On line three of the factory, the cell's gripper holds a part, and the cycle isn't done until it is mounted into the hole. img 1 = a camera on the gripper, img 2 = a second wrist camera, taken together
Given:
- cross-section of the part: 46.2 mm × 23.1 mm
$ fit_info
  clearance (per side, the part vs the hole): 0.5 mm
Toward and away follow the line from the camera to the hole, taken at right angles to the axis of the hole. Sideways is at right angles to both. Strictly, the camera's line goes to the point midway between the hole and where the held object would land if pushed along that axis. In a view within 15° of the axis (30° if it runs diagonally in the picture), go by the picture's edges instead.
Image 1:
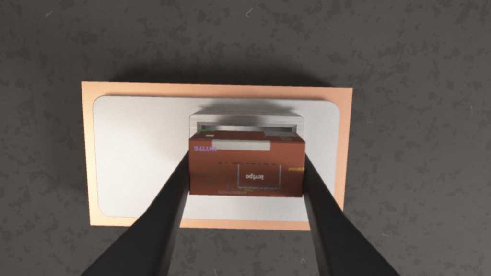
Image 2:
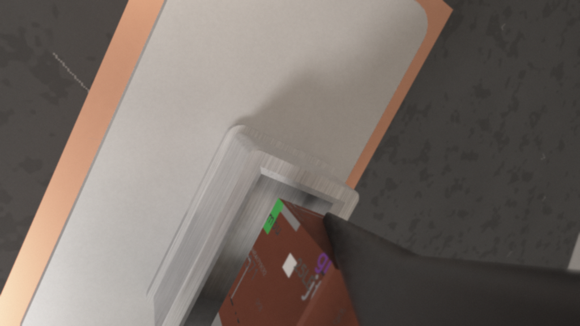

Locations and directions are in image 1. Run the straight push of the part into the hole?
Yes. It's lined up and straight, so push it straight in.
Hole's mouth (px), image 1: (246, 149)
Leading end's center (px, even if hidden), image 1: (246, 154)
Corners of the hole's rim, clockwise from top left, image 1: (200, 125), (292, 127), (290, 173), (200, 171)
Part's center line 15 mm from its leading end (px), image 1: (246, 161)
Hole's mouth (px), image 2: (262, 267)
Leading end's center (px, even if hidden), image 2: (273, 292)
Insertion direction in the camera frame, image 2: [-0.35, -0.31, 0.88]
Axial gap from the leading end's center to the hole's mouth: 10.8 mm
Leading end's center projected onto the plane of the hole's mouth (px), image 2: (261, 268)
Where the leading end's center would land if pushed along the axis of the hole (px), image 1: (246, 149)
